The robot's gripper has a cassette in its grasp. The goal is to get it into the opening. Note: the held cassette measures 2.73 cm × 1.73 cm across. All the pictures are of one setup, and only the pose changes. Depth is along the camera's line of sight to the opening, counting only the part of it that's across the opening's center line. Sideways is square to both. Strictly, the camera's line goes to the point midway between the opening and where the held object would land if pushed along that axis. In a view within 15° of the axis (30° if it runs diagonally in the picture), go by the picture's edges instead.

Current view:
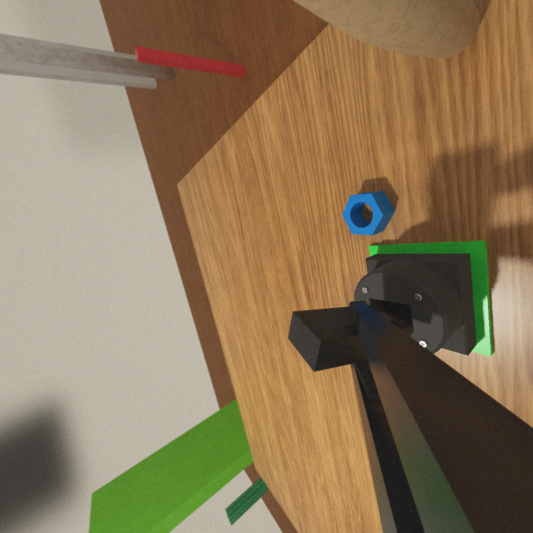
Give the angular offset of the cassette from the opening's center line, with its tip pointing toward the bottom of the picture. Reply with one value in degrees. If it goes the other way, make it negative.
18
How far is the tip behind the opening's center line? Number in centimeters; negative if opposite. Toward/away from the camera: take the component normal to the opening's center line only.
-0.6
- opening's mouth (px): x=389, y=314
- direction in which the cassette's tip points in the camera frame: [0.92, 0.01, 0.40]

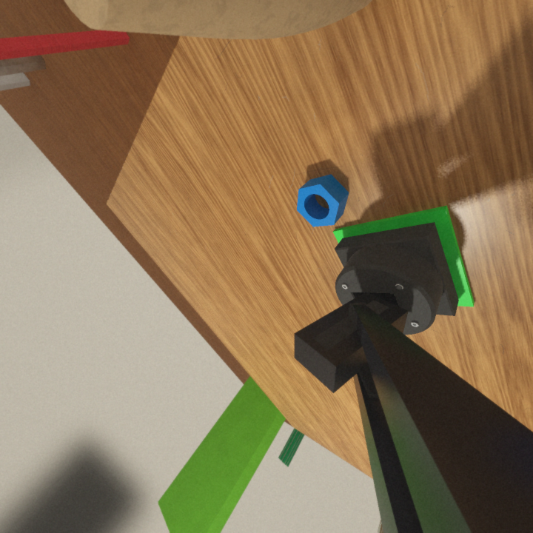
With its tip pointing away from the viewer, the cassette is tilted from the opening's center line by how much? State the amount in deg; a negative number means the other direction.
14
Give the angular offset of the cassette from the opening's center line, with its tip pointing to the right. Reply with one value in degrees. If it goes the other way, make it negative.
18
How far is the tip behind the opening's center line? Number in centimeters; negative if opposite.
-0.4
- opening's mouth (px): x=375, y=303
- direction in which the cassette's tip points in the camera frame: [0.81, -0.28, 0.52]

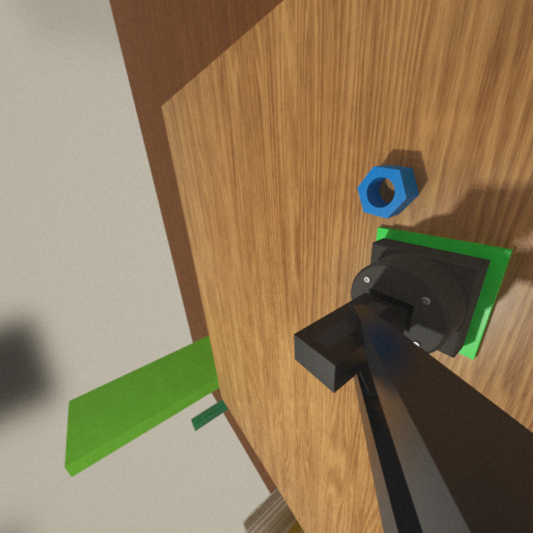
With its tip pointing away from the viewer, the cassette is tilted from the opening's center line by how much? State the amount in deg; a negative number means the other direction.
0
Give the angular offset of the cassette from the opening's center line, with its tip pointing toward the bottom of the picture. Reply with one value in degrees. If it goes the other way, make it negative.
0
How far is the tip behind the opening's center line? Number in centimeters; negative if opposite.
0.0
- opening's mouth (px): x=388, y=309
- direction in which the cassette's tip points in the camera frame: [0.81, -0.28, 0.52]

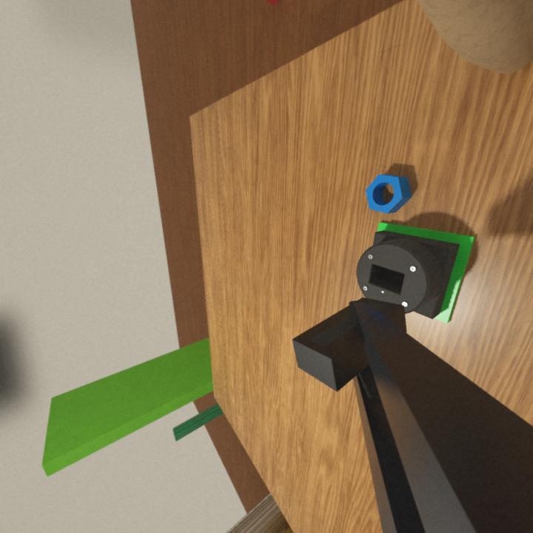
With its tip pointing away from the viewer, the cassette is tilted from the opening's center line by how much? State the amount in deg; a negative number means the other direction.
-4
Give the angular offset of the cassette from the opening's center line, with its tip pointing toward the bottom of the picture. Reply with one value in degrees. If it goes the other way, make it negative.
-4
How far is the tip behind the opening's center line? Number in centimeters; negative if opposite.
-2.1
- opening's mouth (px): x=385, y=278
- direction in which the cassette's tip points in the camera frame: [0.81, -0.28, 0.52]

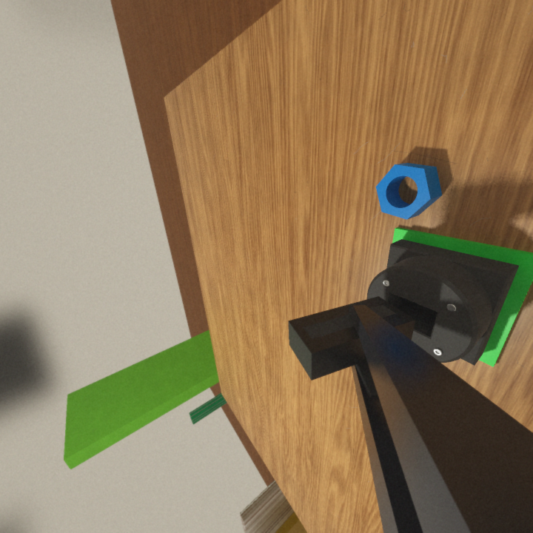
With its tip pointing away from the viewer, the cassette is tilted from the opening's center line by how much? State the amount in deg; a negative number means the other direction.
-8
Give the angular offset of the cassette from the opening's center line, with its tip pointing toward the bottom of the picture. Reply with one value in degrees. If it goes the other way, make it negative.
15
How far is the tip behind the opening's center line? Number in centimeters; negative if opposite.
0.2
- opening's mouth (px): x=408, y=314
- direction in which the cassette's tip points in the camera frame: [0.94, -0.18, 0.28]

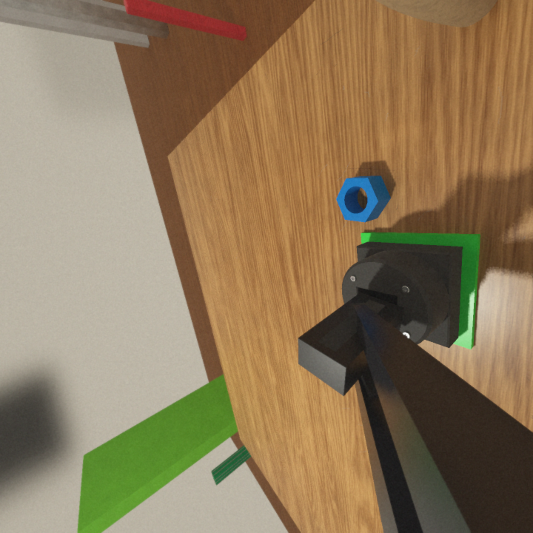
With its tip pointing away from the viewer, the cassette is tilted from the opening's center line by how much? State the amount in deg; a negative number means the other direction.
5
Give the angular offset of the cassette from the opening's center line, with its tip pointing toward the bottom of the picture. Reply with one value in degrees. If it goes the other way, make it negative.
-4
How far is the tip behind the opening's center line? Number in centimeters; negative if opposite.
-0.3
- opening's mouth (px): x=376, y=304
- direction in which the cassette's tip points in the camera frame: [0.74, -0.29, 0.61]

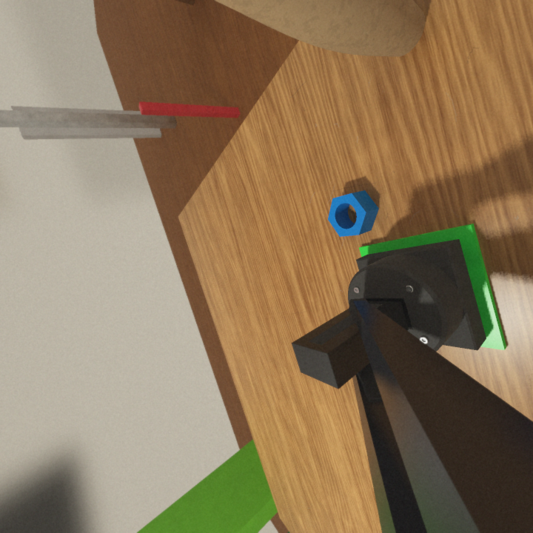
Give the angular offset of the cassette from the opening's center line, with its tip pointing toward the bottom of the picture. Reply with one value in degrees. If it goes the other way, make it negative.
0
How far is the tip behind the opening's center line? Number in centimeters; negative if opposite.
0.0
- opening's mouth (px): x=385, y=312
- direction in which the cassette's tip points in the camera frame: [0.81, -0.28, 0.52]

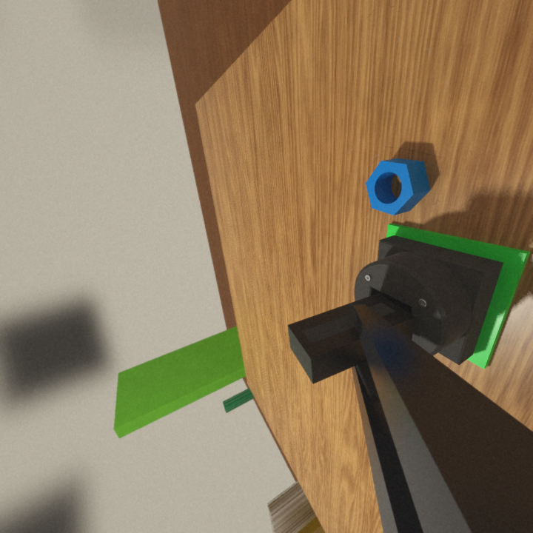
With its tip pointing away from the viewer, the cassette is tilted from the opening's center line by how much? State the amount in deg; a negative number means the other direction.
-7
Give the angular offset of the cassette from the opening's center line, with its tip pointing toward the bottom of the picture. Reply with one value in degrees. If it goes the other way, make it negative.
5
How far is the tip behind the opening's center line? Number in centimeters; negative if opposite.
-0.4
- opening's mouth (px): x=387, y=309
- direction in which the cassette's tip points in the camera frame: [0.93, -0.25, 0.25]
